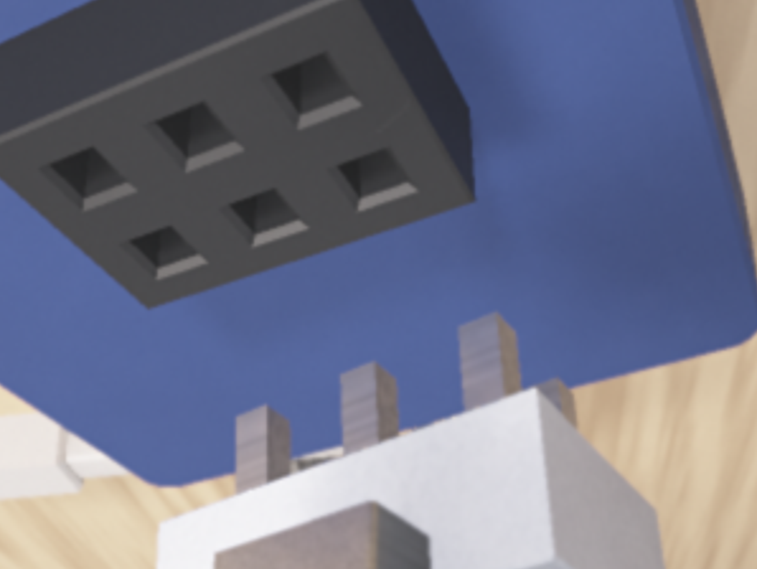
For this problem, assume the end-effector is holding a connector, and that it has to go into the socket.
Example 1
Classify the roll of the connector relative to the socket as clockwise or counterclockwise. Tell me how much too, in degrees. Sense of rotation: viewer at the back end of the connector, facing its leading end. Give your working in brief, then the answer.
Across its leading end, its midline runs from [287, 450] to [537, 355]
Matched to the socket, that would run from [276, 442] to [545, 365]
So it's rolled about 8° counterclockwise
=> counterclockwise, 8°
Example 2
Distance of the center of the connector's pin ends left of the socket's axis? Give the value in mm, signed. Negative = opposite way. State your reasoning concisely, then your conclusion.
Leading end at [404, 405], socket at [230, 180]
Gap along the axis ≈ 20.9 mm
Pushed straight in, it lands at [398, 225]
Its miss has a component of 167.3 px right
Scale that way ≈ 10.27 px/mm
Offset = 167.3 / 10.27 = 16.3 mm
=> -16.3
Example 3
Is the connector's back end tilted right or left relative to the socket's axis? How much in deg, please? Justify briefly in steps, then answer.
Leading end at [404, 405]
10 mm back along its center line: [409, 501]
If it were straight, that would be at [407, 502]
The difference has a component of 1.9 px right
At about 11.04 px/mm, that's 1.9 / 11.04 = 0.2 mm
Its back end leans asin(0.2 / 10) = 1° that way, so its leading end points left
=> right, 1°
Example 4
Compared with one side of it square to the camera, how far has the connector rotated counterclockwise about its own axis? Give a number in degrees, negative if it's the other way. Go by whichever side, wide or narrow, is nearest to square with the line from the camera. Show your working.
Across its leading end, its midline runs from [287, 450] to [537, 355]
Square to the camera, that would run from [257, 414] to [551, 397]
So it's rolled about 30° counterclockwise
=> +30
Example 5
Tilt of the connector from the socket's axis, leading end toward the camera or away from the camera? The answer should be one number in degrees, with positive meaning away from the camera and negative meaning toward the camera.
+1
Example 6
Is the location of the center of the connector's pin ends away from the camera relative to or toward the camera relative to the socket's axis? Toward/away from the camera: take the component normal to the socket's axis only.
away
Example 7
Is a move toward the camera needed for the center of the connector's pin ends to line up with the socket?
yes
